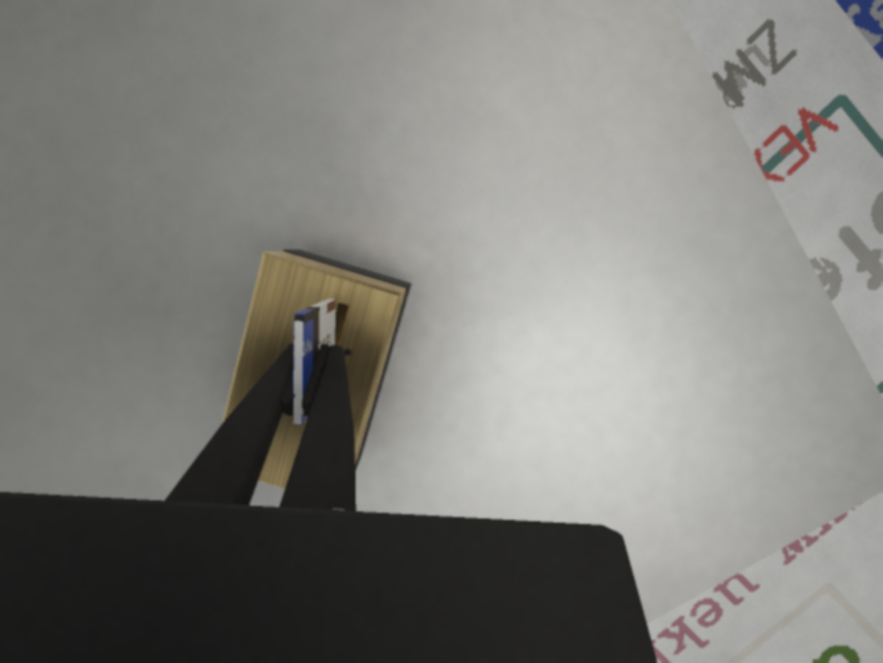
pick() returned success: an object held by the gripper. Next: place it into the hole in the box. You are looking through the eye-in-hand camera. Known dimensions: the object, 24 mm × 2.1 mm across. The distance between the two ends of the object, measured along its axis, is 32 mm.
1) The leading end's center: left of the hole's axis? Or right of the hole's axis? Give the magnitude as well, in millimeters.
right, 0.5 mm

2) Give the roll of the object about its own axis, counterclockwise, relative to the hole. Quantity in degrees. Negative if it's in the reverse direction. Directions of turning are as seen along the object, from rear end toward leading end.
13

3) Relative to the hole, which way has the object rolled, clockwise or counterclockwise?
counterclockwise

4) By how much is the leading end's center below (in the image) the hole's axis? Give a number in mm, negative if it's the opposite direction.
-1.8

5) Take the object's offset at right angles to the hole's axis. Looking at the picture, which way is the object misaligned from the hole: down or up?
Up

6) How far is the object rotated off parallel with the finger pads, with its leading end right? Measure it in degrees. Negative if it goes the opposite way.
0

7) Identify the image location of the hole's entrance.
(331, 347)

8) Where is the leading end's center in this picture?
(330, 342)

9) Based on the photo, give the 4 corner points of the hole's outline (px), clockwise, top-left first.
(337, 303), (348, 306), (325, 390), (315, 387)

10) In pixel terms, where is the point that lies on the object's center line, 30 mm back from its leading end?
(300, 368)

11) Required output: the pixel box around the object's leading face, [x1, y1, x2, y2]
[325, 298, 335, 385]

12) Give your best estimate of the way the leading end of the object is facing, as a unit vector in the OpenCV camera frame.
[0.00, -0.16, 0.99]

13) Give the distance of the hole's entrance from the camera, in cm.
14.6 cm

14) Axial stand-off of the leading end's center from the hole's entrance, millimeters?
3.2 mm

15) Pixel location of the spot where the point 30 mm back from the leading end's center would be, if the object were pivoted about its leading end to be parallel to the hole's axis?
(300, 368)

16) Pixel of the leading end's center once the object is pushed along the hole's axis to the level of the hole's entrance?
(333, 340)
